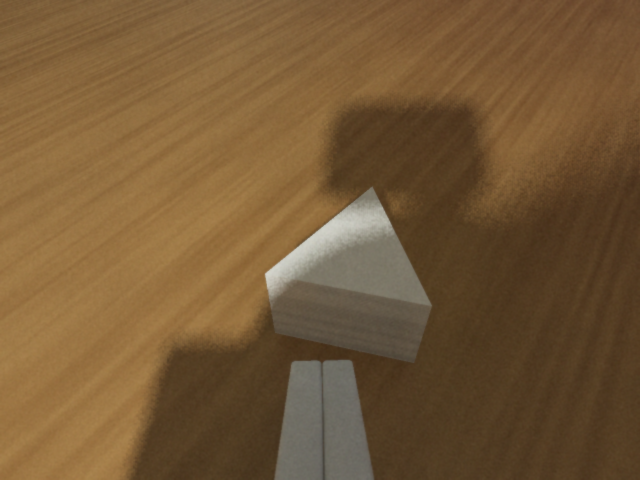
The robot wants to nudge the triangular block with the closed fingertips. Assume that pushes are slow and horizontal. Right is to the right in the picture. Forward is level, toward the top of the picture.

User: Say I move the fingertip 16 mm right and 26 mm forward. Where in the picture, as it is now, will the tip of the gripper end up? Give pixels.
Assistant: [380, 312]

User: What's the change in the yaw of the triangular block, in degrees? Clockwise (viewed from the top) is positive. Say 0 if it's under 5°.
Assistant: -23
